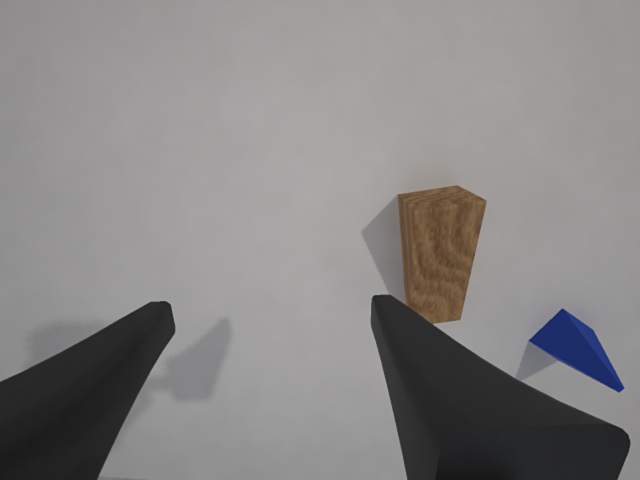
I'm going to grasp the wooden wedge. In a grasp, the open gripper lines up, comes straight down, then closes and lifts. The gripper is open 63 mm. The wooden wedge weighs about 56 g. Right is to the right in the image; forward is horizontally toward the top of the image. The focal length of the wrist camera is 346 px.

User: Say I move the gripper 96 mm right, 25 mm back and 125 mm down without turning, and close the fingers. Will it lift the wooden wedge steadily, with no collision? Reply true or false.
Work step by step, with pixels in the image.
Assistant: Open fingertips: (387, 244) and (479, 242)
Their height above the table: 7 mm
Way in: clear.
The fingers overlap it by 24 mm from their tips.
Width at the pads: 41 mm
Once gripped, the pads press on it about 5° from head-on.
Weight: about 56 g
Center of mass: (436, 248), 1 mm horizontally from the middle of where it's gripped
The pads can hold that.
Answer: true

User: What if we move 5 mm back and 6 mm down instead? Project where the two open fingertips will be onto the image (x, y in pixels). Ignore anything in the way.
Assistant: (181, 319) and (367, 313)

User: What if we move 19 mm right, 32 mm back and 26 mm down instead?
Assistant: (253, 346) and (401, 342)

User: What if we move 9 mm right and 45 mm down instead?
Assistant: (233, 259) and (375, 255)

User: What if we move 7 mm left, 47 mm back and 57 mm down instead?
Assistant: (214, 332) and (335, 328)
